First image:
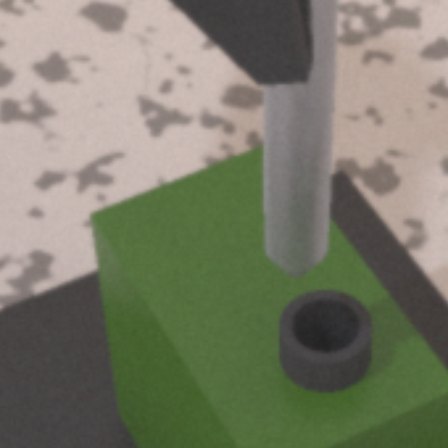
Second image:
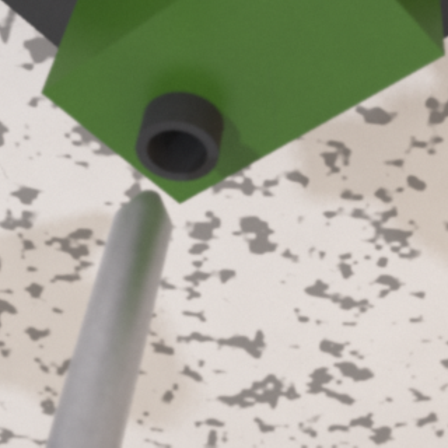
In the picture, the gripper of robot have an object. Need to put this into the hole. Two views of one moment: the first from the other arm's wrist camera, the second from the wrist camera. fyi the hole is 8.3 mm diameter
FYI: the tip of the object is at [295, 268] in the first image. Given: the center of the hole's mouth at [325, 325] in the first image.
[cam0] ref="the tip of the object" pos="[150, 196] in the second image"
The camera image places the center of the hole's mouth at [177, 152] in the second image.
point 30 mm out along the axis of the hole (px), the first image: [328, 150]
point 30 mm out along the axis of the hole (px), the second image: [136, 339]
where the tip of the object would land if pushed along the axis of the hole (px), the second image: [165, 133]
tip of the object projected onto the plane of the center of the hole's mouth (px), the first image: [296, 330]
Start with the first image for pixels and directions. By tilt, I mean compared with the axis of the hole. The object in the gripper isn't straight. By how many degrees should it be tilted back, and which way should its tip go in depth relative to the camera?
1.9°, tip toward the camera
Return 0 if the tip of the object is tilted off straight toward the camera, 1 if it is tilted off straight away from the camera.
1
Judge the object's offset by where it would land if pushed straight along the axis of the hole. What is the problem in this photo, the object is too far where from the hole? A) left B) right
A
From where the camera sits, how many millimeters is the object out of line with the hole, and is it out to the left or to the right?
4 mm, to the left
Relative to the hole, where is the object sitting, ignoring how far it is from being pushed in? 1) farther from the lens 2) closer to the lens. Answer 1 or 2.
2
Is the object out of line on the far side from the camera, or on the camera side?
On the camera side, 1 mm.
